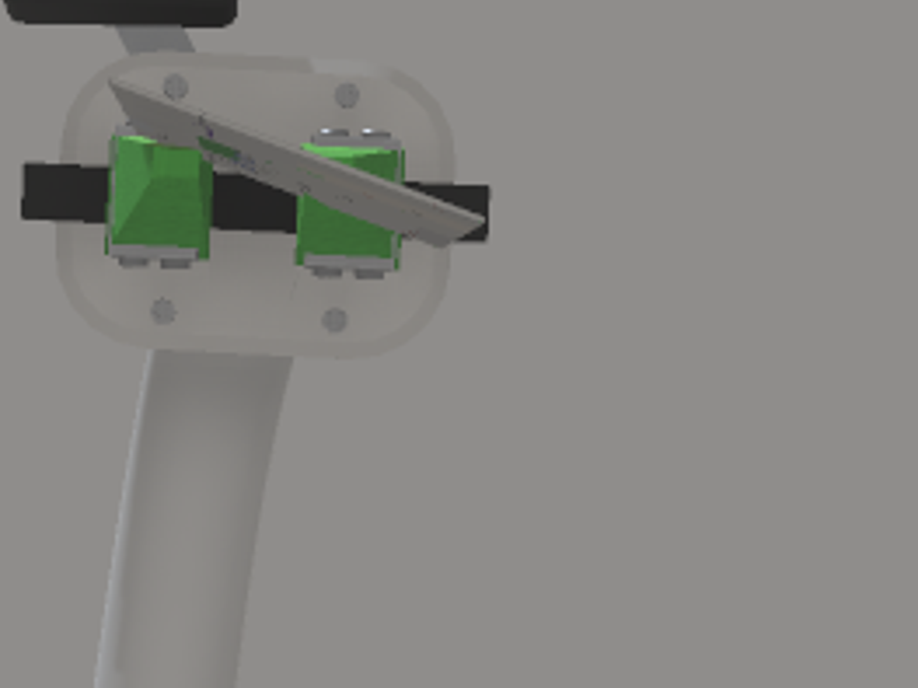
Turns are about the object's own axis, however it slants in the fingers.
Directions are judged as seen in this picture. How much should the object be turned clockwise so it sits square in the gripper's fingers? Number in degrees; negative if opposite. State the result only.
-18

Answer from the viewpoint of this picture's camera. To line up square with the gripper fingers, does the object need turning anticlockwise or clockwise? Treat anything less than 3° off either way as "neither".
anticlockwise

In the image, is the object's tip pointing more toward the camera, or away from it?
toward
